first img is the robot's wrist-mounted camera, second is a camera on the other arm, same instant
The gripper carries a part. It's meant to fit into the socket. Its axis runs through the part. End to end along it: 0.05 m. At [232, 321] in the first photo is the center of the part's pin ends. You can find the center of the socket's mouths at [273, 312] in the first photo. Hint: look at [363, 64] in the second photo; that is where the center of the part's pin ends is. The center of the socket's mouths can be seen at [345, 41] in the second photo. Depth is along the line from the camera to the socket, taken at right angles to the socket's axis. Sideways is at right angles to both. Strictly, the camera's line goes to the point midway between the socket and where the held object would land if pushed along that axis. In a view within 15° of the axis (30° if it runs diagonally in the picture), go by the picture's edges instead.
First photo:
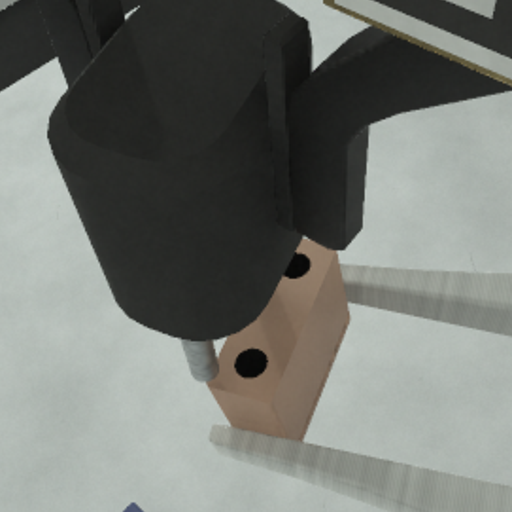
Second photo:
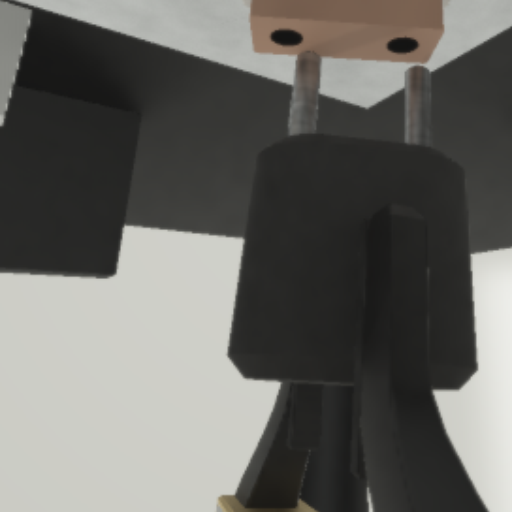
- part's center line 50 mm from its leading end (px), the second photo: [350, 382]
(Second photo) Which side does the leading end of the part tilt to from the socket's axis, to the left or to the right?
right
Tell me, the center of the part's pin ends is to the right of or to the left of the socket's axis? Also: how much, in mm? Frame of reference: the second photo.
right, 3 mm
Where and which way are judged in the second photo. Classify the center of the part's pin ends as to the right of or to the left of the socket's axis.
right
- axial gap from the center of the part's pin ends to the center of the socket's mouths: 1 mm
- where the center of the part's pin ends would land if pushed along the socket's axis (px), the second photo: [363, 59]
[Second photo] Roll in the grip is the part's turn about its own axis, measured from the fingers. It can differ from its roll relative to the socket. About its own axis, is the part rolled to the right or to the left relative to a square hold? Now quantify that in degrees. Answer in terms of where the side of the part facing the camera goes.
left, 12°
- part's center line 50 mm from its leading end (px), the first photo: [182, 63]
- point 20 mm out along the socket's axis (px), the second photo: [343, 158]
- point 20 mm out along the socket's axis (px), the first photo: [246, 235]
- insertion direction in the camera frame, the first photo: [0.14, 0.51, 0.85]
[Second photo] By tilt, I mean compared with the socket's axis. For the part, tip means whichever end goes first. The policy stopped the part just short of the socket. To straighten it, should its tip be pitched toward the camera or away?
Its tip should be pitched toward the camera.
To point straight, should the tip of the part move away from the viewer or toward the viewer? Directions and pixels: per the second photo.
toward
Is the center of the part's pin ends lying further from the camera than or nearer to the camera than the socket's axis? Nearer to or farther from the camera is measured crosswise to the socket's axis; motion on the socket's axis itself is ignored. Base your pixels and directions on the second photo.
further
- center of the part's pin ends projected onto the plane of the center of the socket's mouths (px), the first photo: [233, 324]
